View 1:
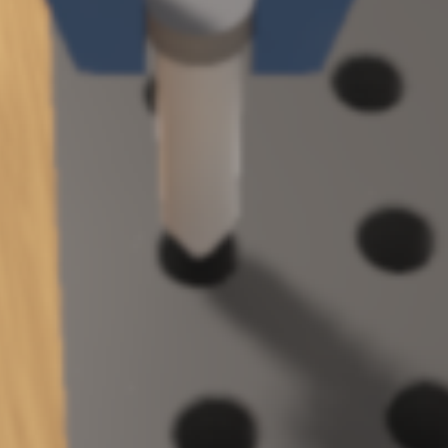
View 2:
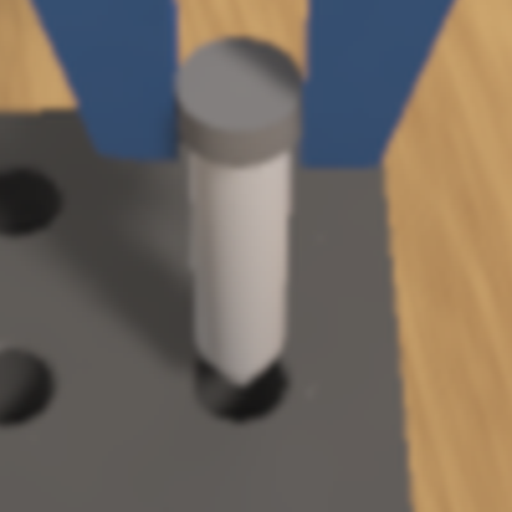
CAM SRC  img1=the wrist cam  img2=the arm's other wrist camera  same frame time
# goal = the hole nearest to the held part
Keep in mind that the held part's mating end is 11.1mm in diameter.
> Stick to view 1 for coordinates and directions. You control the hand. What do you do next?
It's lined up and straight, so push it straight in.
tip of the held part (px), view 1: [199, 248]
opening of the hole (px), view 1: [198, 251]
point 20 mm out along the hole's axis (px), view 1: [198, 177]
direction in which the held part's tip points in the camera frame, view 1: [0.00, 0.50, 0.86]
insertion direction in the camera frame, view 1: [0.00, 0.50, 0.87]
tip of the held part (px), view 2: [239, 375]
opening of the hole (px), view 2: [240, 379]
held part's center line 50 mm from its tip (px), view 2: [239, 131]
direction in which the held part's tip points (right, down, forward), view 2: [0.00, 0.50, 0.86]
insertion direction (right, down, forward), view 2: [0.00, 0.51, 0.86]
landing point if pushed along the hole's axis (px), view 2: [239, 379]
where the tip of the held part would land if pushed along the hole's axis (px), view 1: [199, 251]
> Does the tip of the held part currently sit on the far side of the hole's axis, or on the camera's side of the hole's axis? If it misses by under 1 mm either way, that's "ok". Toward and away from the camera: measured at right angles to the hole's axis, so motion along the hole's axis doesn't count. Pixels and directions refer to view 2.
ok
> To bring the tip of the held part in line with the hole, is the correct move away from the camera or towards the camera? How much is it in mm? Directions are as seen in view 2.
0 mm
